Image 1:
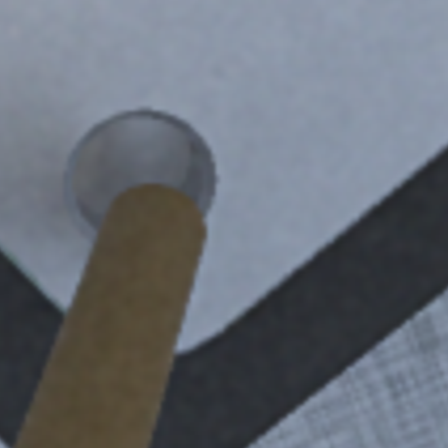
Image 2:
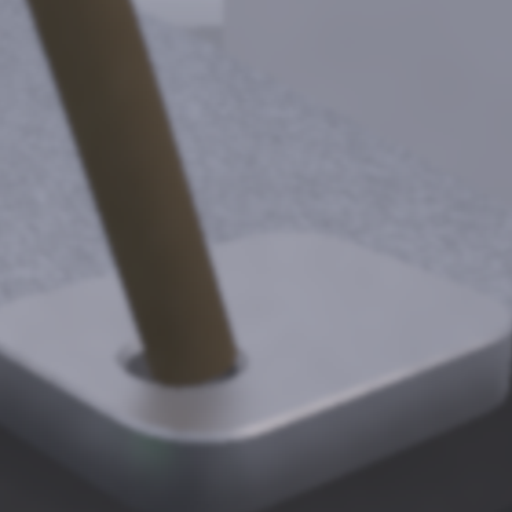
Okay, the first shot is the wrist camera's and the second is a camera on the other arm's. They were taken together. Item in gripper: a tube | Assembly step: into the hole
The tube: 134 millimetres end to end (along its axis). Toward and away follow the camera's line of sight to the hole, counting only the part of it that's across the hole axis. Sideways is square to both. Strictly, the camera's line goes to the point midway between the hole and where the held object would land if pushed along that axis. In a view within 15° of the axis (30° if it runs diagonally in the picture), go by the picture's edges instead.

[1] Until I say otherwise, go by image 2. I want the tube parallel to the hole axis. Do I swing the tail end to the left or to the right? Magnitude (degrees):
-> 16 degrees right

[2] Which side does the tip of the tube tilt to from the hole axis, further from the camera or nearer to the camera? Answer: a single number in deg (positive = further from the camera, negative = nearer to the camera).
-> 8

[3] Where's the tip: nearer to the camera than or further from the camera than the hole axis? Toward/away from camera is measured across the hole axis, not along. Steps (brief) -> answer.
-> Image 2: tip at (194, 361), hole at (182, 359)
Image 1: tip at (154, 230), hole at (139, 183)
Let g be the gap along the axis, d the offset away from image 2's camera, and s the offset to the right in image 2
s ≈ 1.7 mm
In image 2 it looks -0.3 mm out along the axis: 0.91 g + 0.41 d = -0.3
In image 1 it looks 6.0 mm out along the axis: 0.33 g - 0.85 d + 0.4 s = 6.0
Solving: g = 2.1 mm, d = -5.4 mm
Answer: nearer
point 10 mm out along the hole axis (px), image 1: (151, 208)
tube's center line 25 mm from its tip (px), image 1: (122, 327)
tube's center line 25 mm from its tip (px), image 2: (144, 202)
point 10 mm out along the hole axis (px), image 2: (184, 293)
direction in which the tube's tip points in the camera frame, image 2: [0.33, 0.84, 0.43]
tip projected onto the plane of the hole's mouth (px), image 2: (193, 375)
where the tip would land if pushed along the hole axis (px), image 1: (152, 225)
